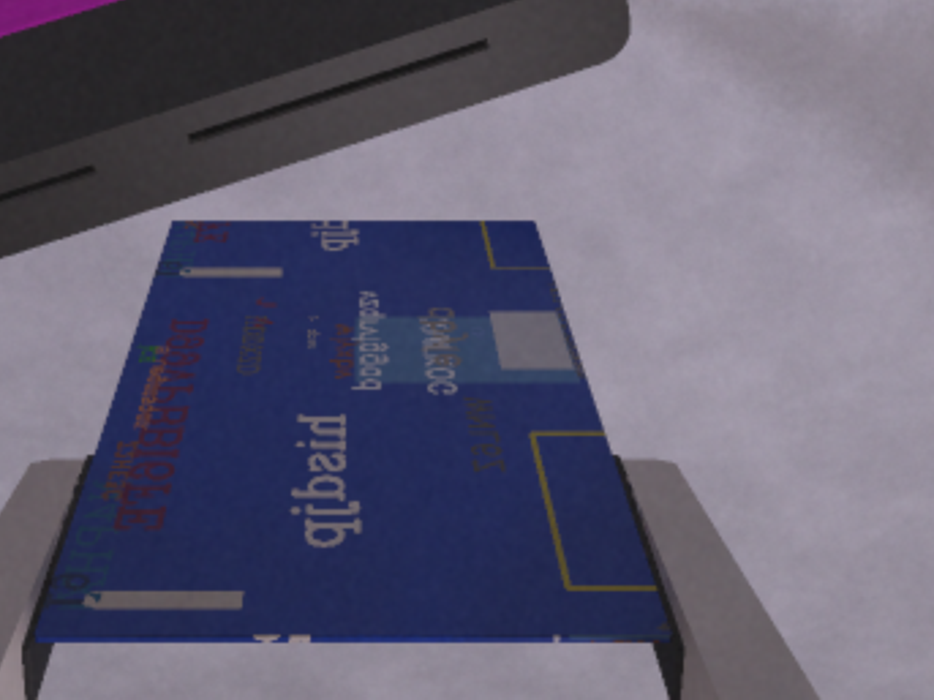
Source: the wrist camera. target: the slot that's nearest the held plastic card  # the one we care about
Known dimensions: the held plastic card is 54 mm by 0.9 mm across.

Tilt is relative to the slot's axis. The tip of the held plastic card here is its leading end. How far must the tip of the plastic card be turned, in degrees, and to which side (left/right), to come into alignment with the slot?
8 degrees, left
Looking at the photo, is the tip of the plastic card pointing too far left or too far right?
It's pointing too far right.
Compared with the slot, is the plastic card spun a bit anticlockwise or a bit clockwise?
clockwise
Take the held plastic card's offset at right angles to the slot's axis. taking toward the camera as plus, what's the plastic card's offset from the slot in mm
+2.9 mm
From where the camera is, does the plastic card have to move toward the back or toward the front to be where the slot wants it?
back
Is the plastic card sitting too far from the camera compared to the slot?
No
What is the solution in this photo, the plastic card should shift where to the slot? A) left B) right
B
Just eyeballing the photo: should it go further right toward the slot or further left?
It should go further right.
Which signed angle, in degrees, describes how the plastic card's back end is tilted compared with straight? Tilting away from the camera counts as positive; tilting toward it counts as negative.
-17°
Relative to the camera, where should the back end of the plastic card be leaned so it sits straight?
Away from the camera
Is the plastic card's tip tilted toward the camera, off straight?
No.
